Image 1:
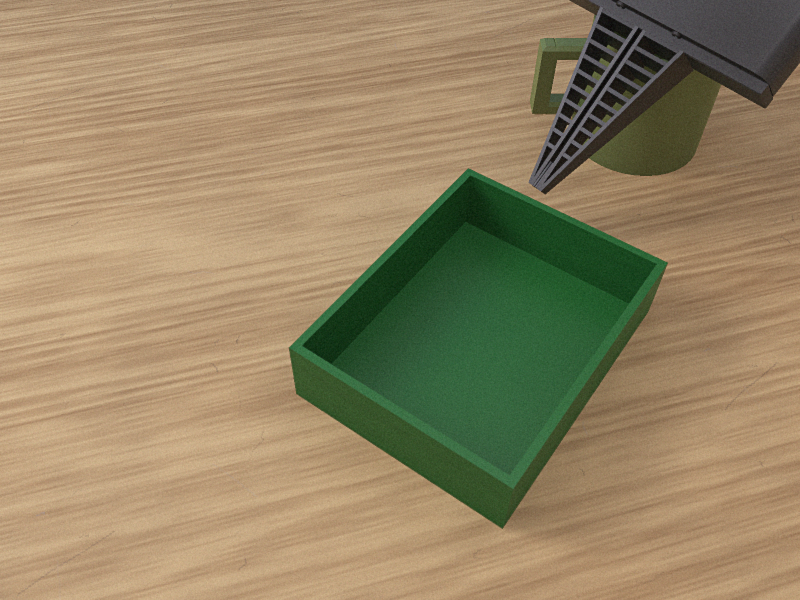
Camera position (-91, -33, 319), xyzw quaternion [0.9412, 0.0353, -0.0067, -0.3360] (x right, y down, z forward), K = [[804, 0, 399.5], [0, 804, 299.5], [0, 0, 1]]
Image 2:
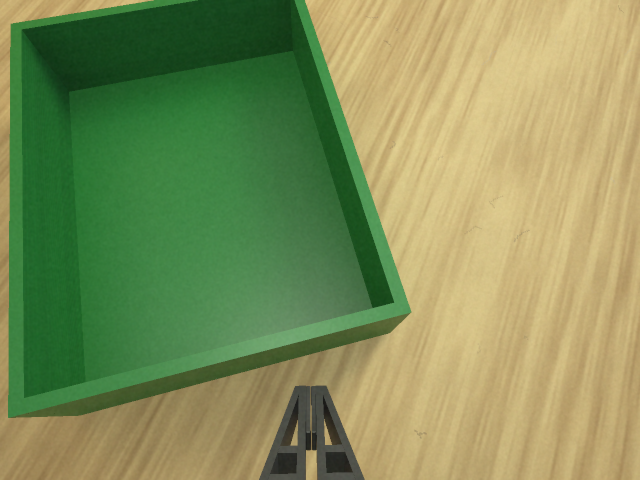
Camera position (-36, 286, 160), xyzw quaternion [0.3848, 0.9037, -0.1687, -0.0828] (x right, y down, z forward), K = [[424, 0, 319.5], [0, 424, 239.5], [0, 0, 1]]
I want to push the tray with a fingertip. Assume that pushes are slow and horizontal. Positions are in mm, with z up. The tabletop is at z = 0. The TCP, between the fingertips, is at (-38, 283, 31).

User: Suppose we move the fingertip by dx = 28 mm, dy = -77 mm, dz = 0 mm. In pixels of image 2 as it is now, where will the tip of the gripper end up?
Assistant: (70, 280)

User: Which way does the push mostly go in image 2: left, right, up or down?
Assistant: left

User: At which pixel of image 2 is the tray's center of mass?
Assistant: (201, 184)

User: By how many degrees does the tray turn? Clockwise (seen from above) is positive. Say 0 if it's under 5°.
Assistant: 27

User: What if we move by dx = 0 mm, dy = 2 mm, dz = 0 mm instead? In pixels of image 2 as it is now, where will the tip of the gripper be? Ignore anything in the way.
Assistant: (315, 399)
